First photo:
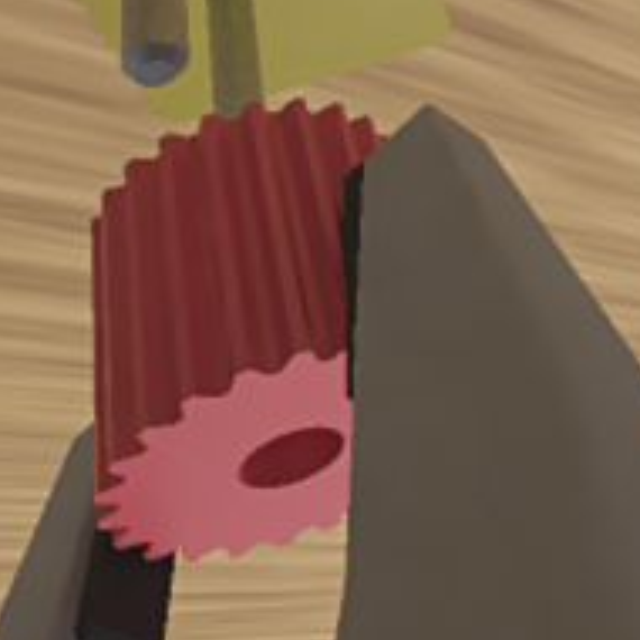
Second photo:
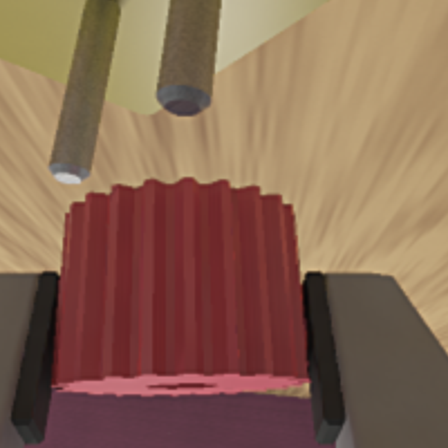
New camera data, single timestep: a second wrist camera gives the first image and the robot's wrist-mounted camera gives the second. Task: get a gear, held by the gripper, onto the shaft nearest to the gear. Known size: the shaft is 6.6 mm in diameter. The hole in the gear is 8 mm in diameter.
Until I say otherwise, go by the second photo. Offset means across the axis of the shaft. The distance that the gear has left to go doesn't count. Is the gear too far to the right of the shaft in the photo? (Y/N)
Y
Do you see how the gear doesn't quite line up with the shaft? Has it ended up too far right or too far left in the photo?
It's ended up too far right.
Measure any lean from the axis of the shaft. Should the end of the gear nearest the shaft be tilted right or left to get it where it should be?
right
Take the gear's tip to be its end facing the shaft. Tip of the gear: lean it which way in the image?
Right
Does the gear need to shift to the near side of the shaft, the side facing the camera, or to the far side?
near
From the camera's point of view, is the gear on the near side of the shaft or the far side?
The far side.
